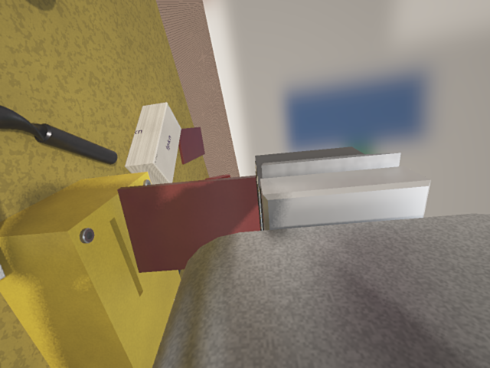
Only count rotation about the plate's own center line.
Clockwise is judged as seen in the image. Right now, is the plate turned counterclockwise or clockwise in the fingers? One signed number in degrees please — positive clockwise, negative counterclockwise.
+4.8

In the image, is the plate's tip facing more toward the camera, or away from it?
away
